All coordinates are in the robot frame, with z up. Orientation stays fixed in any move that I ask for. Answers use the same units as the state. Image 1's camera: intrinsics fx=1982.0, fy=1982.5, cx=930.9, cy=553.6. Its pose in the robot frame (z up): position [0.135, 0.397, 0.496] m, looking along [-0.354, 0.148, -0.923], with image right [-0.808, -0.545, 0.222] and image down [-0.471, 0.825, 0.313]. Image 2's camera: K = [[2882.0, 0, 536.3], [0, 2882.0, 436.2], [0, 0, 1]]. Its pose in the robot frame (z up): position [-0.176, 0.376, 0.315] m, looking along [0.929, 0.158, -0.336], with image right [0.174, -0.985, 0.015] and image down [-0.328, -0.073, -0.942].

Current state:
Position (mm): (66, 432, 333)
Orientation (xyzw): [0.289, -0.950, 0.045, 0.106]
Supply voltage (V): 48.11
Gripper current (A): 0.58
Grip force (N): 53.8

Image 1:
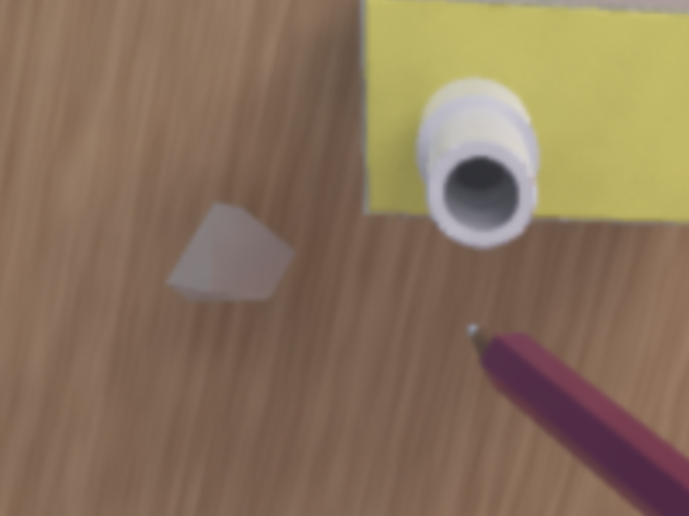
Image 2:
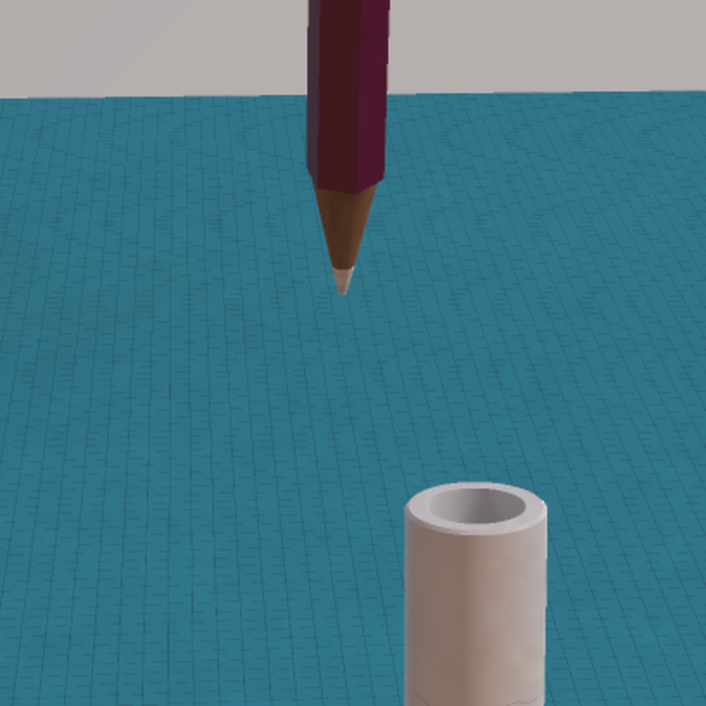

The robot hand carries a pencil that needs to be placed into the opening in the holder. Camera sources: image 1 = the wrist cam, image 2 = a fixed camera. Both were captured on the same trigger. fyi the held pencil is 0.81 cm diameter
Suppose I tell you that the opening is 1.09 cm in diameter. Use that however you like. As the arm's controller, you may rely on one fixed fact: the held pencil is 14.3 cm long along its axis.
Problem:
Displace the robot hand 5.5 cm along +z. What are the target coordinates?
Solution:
(66, 432, 388)
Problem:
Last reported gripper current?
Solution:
0.58 A
